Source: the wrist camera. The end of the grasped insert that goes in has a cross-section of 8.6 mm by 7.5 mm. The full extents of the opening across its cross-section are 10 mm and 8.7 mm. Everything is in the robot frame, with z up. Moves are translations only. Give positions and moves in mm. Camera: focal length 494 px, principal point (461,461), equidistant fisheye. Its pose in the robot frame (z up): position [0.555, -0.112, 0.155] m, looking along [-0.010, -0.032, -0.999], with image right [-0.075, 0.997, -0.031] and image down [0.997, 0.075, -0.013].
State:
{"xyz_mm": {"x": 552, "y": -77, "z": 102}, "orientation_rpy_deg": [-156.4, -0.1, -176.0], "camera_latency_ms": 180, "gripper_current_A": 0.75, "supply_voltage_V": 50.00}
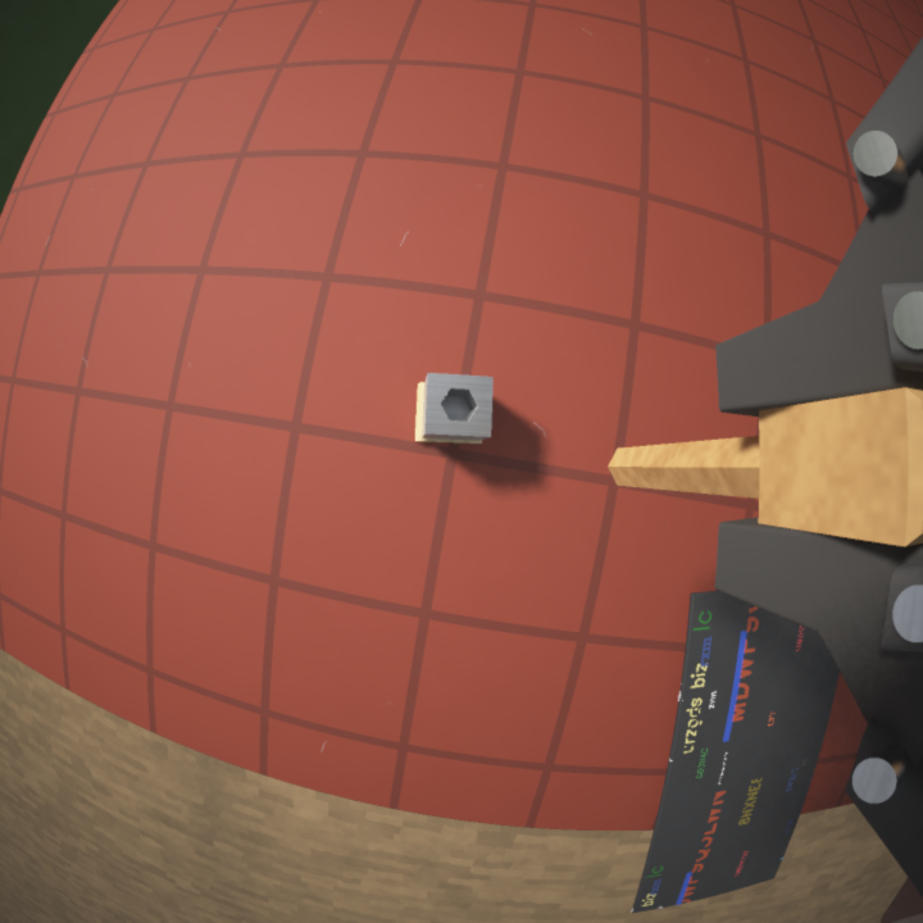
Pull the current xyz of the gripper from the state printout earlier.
{"x": 552, "y": -77, "z": 102}

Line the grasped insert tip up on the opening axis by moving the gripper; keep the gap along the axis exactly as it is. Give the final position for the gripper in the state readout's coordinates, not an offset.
{"x": 538, "y": -107, "z": 107}

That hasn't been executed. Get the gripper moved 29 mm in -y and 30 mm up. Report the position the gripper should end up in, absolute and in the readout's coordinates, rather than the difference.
{"x": 552, "y": -106, "z": 132}
